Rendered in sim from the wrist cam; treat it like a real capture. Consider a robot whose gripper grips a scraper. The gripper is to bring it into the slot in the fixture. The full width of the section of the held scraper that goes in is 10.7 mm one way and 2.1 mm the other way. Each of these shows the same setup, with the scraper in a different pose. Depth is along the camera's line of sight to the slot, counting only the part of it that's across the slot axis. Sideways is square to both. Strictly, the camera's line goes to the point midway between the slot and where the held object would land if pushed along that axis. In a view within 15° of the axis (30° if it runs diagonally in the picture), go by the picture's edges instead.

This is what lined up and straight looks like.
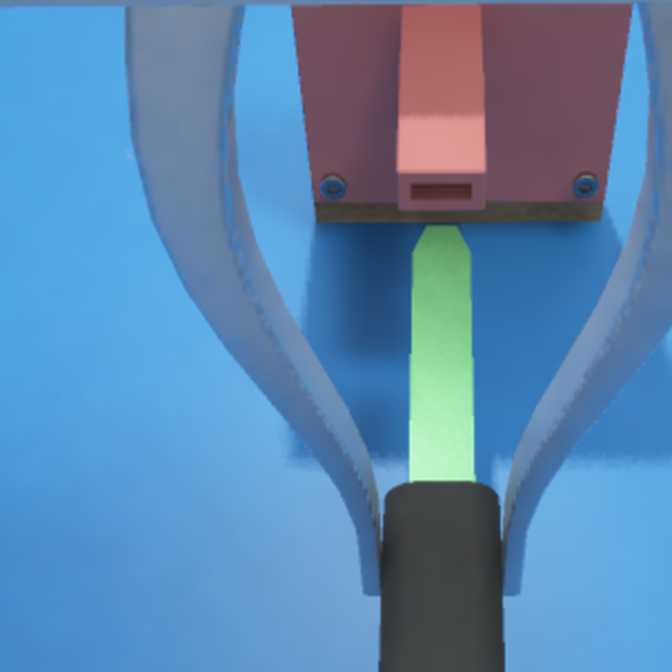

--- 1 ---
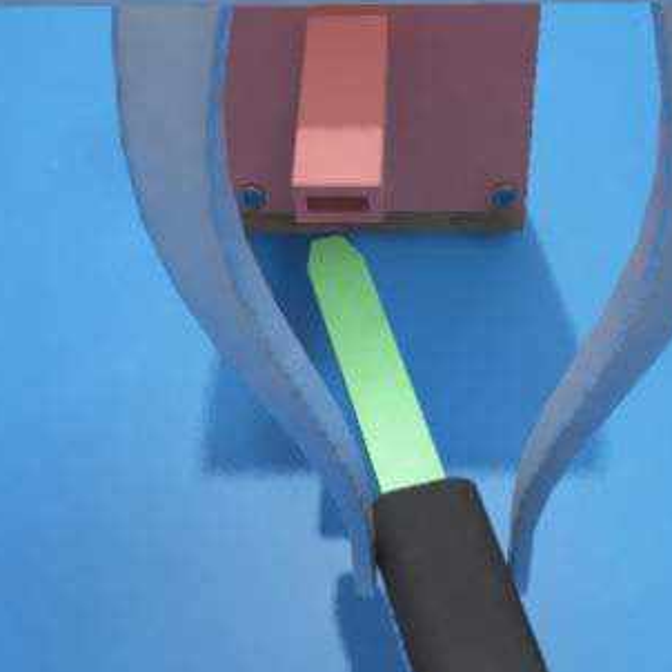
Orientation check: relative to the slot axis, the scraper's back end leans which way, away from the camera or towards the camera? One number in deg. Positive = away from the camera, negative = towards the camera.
-3
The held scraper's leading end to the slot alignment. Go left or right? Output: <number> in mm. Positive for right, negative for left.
1.7
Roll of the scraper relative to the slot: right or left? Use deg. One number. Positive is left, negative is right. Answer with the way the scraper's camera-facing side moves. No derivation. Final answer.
0
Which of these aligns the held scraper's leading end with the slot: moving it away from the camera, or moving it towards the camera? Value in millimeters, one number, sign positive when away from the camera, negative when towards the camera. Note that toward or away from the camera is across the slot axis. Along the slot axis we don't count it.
0.3

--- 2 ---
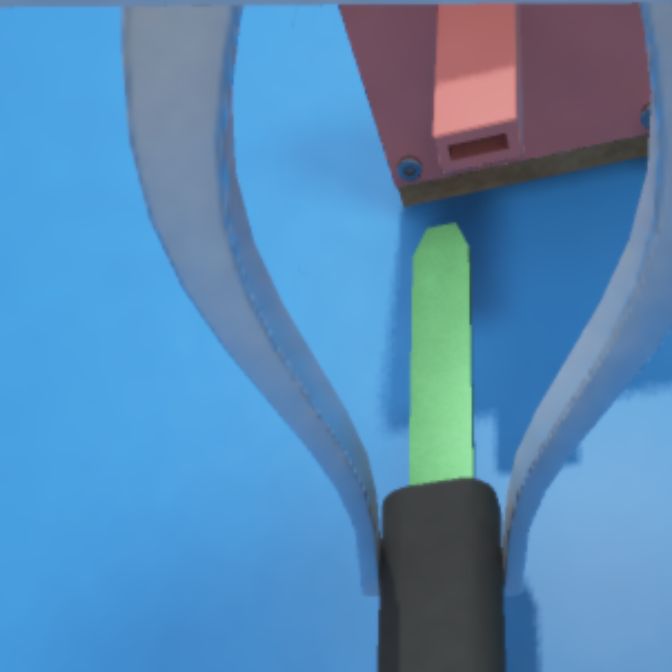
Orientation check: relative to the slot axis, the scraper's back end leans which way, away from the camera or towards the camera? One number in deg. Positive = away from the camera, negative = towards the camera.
0
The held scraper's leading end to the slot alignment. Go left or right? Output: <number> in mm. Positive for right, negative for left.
6.9
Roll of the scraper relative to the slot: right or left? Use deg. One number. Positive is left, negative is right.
-1
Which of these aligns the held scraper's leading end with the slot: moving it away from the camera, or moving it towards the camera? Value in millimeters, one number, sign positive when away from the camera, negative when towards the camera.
1.8

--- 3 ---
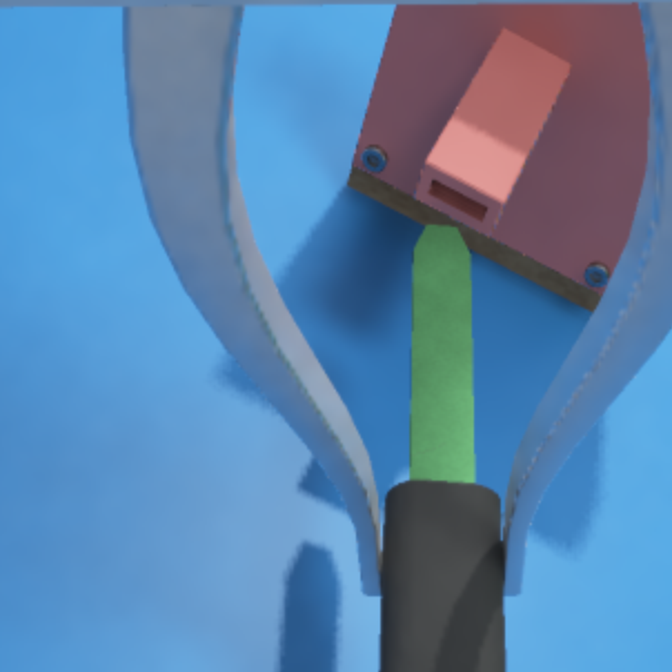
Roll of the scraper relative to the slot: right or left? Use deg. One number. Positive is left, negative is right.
12
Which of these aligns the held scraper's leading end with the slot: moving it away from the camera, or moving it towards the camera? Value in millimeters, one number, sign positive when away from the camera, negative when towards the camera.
1.7

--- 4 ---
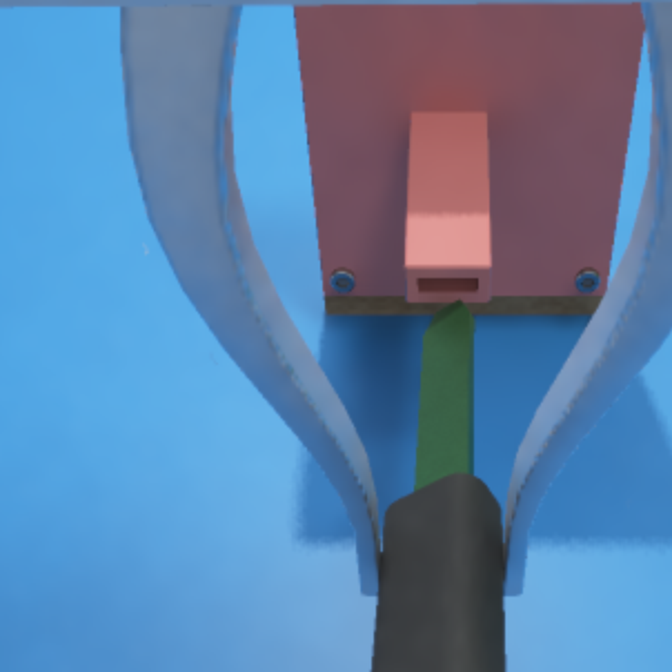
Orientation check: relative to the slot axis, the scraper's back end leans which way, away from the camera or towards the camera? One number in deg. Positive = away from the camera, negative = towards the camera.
-9
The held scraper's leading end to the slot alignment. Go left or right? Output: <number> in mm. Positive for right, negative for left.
-0.3
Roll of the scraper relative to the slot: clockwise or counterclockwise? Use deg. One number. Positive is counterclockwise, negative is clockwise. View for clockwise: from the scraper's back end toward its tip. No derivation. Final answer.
31
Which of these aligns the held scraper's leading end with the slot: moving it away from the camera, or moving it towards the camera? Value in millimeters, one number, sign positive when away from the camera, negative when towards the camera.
-4.9

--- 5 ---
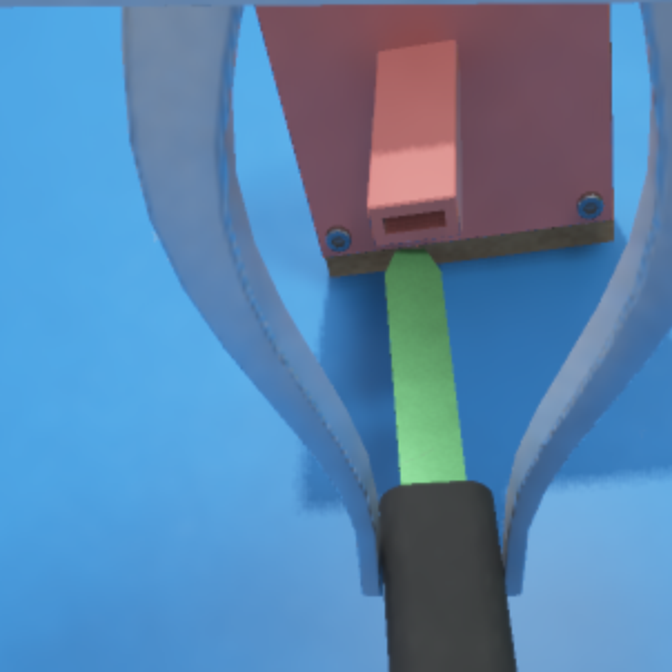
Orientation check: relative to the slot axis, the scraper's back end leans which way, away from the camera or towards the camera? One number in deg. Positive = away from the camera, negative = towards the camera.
-1
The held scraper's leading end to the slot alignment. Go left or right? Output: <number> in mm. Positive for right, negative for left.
0.6
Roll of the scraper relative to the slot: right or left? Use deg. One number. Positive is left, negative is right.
-8
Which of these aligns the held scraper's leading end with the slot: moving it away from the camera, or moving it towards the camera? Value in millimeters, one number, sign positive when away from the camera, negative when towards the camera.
-3.9

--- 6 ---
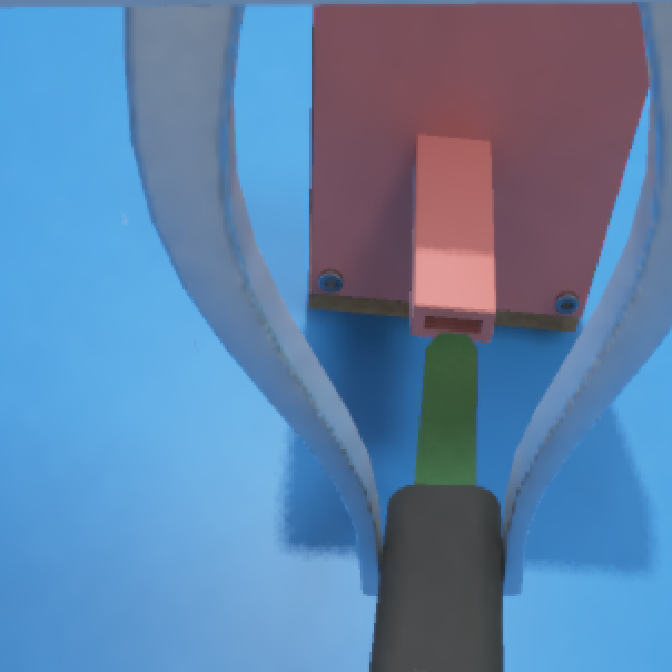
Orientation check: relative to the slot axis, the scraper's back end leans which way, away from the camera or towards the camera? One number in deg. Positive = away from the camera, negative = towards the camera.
-18
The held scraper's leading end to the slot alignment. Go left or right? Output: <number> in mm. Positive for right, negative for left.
0.0
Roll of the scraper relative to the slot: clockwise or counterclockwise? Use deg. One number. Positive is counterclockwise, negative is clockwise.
7
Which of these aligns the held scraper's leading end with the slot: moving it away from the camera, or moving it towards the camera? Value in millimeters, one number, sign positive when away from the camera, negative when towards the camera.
0.0

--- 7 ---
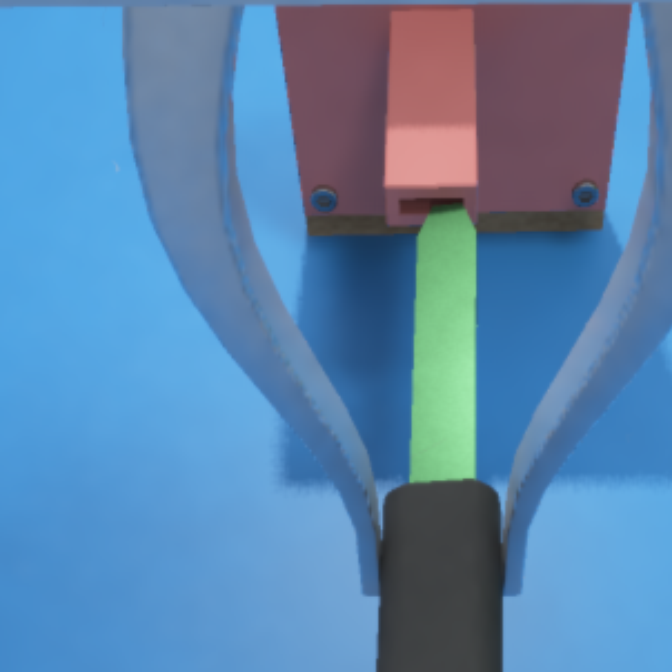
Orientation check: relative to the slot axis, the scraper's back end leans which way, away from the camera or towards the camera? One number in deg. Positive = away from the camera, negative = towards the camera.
3
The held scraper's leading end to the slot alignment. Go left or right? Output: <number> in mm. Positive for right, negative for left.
-3.0
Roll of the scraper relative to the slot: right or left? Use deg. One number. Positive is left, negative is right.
6
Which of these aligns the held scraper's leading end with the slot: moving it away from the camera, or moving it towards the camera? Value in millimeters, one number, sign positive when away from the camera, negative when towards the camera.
0.1
